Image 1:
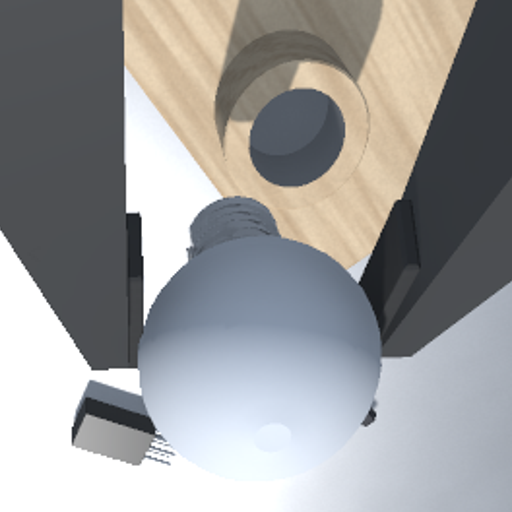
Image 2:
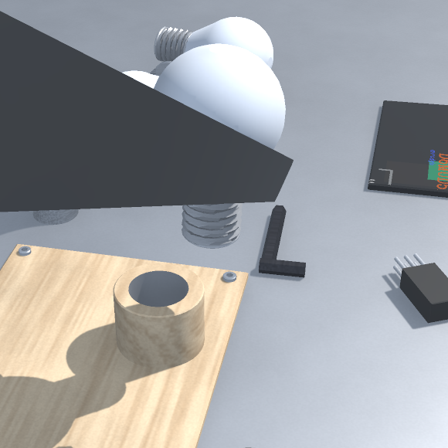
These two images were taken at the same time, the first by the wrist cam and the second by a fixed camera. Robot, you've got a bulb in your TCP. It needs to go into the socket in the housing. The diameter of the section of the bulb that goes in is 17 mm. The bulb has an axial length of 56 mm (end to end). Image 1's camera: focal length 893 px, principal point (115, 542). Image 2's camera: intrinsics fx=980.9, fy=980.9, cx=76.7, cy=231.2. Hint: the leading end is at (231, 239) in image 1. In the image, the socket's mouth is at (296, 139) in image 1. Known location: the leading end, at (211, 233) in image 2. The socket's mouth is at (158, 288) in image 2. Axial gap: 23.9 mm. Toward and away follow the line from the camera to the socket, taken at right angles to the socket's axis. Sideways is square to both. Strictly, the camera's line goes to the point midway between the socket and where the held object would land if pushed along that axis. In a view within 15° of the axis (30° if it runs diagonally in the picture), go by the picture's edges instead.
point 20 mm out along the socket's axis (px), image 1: (315, 180)
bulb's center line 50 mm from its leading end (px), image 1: (267, 410)
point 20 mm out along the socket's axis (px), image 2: (156, 234)
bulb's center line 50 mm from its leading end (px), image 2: (218, 71)
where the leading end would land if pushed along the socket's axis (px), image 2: (211, 300)
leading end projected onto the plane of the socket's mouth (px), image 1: (218, 186)

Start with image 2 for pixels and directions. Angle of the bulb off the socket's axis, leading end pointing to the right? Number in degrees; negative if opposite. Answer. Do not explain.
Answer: -2.2

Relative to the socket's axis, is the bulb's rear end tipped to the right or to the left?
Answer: right

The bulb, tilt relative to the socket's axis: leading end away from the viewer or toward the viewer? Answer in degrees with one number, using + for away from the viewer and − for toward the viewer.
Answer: -1.1

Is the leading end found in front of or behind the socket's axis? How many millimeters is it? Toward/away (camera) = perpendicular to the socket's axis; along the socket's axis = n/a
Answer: in front, 6.2 mm

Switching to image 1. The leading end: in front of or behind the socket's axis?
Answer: behind
